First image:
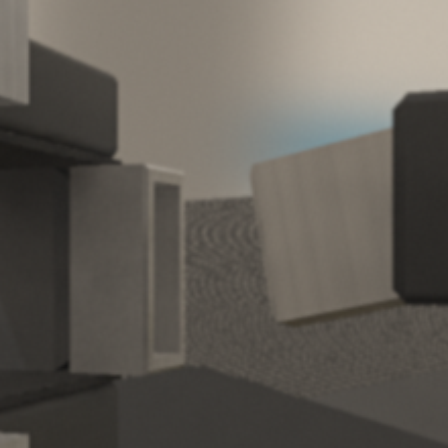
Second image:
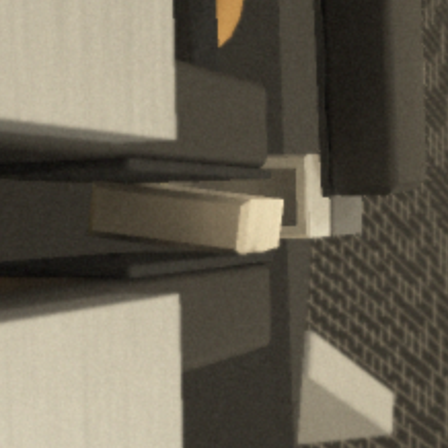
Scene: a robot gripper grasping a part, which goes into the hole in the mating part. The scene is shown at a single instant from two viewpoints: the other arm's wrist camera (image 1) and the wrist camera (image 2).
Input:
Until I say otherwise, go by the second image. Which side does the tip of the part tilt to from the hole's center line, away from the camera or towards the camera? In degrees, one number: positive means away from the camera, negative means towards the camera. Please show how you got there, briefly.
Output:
Tip at (216, 214)
20 mm back along its center line: (175, 217)
If it were straight, that would be at (134, 216)
The difference has a component of 39.2 px towards the camera
At about 9.26 px/mm, that's 39.2 / 9.26 = 4.2 mm
Its back end leans asin(4.2 / 20) = 12° that way, so its tip points away from the camera
Final answer: 12

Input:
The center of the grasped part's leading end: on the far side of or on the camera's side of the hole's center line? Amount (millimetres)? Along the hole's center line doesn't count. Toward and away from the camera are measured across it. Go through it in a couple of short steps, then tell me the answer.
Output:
The second image: tip at (216, 214), hole at (231, 197)
The first image: tip at (267, 248), hole at (167, 269)
Let g be the gap along the axis, d the offset away from the second image's camera, and s the offset downward in the second image
s ≈ 1.9 mm
In the second image it looks 1.7 mm out along the axis: 0.39 g + 0.92 d - 0.02 s = 1.7
In the first image it looks 9.5 mm out along the axis: 0.93 g + 0.38 s = 9.5
Solving: g = 9.4 mm, d = -2.1 mm
Final answer: camera's side, 2.1 mm

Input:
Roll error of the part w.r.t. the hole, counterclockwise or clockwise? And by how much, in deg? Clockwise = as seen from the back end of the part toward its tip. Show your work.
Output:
Across its tip, its midline runs from (214, 231) to (218, 197)
Matched to the hole, that would run from (216, 232) to (215, 196)
So it's rolled about 8° clockwise
Final answer: clockwise, 8°

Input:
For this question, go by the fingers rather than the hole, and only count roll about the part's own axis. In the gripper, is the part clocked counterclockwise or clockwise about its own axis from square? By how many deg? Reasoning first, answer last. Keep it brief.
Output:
Across its tip, its midline runs from (214, 231) to (218, 197)
Square in the fingers, that would run from (216, 232) to (215, 196)
So it's rolled about 8° clockwise
Final answer: clockwise, 8°
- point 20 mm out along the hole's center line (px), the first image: (375, 269)
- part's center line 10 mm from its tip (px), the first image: (371, 224)
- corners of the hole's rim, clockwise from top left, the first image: (153, 180), (180, 185), (180, 353), (153, 358)
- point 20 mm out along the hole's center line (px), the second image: (158, 197)
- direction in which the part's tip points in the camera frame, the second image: [0.18, -0.04, 0.98]
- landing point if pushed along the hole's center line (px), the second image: (247, 213)
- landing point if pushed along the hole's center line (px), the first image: (174, 248)

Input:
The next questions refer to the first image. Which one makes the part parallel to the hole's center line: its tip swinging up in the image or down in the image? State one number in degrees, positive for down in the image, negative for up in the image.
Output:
-12
